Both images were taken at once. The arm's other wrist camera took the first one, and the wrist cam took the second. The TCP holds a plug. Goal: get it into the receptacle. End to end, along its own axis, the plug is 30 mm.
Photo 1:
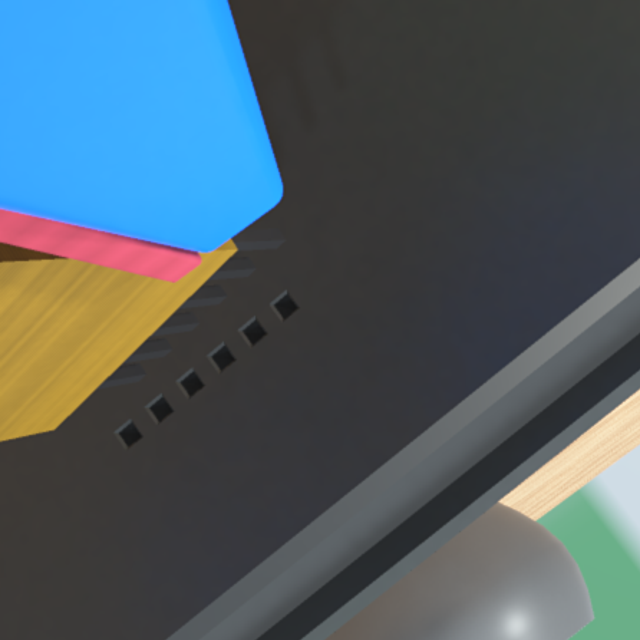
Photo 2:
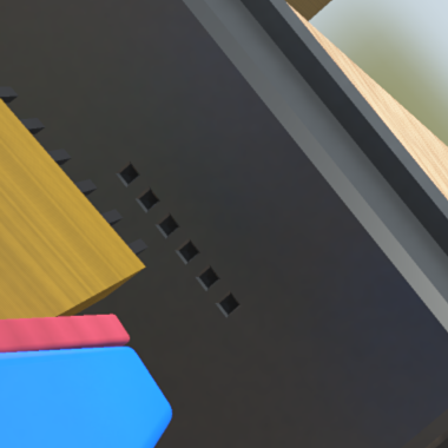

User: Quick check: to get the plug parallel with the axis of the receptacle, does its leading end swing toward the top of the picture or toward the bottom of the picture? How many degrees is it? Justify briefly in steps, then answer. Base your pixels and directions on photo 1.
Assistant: Leading end at (205, 307)
10 mm back along its center line: (95, 320)
If it were straight, that would be at (123, 291)
The difference has a component of 33.6 px toward the bottom of the picture
At about 15.0 px/mm, that's 33.6 / 15.0 = 2.2 mm
Its tail end leans asin(2.2 / 10) = 13° that way, so its leading end points toward the top of the picture
Final answer: 13° down
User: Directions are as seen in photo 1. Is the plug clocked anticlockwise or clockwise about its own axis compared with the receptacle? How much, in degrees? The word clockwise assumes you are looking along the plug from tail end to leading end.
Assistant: 4° clockwise
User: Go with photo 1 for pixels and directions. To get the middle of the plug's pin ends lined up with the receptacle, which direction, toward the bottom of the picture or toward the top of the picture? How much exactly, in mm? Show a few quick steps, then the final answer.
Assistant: Leading end at (205, 307), receptacle at (205, 370)
Gap along the axis ≈ 10.2 mm
Pushed straight in, it lands at (271, 321)
Its miss has a component of 58.7 px toward the top of the picture
Scale that way ≈ 11.89 px/mm
Offset = 58.7 / 11.89 = 4.9 mm
Final answer: 4.9 mm down
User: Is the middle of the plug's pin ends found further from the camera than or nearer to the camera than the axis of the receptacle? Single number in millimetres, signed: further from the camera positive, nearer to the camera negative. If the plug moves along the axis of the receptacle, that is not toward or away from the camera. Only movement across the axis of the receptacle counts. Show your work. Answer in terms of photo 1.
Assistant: Photo 1: leading end at (205, 307), receptacle at (205, 370)
Photo 2: leading end at (76, 171), receptacle at (177, 238)
Let g be the gap along the axis, d the offset away from photo 1's camera, and s the offset downward in photo 1
s ≈ -4.9 mm
In photo 1 it looks 0.5 mm out along the axis: 0.51 g + 0.86 d + 0.04 s = 0.5
In photo 2 it looks -5.2 mm across the axis (down is positive): 1.0 d + 0.02 s = -5.2
Solving: g = 10.0 mm, d = -5.1 mm
Final answer: -5.1
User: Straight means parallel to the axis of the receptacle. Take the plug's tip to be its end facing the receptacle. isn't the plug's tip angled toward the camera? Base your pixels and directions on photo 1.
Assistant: yes
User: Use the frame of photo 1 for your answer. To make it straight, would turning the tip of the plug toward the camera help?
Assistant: No
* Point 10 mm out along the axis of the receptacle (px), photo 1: (133, 363)
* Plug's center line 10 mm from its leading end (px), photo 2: (23, 184)
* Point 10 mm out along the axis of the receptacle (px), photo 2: (119, 232)
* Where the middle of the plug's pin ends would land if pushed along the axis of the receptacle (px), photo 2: (139, 183)
